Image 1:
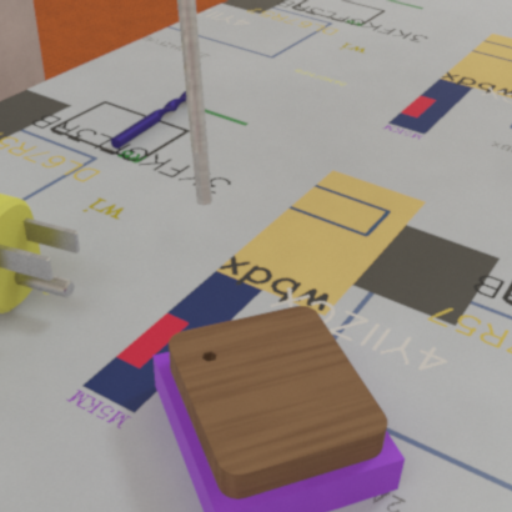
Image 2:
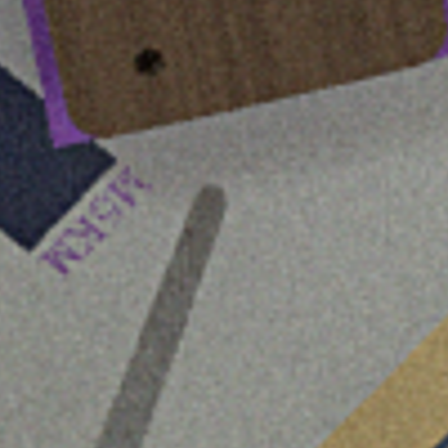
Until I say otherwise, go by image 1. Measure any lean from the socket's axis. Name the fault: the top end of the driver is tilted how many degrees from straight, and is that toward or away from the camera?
14 degrees away from the camera
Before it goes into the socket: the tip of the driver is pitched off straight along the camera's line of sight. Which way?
Toward the lens
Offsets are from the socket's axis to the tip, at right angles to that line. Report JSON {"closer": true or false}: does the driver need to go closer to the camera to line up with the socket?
{"closer": false}
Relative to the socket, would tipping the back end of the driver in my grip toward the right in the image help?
Yes
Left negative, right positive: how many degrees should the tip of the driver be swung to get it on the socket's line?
-4°
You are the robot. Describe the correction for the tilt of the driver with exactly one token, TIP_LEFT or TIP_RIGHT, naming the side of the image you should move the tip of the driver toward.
TIP_LEFT
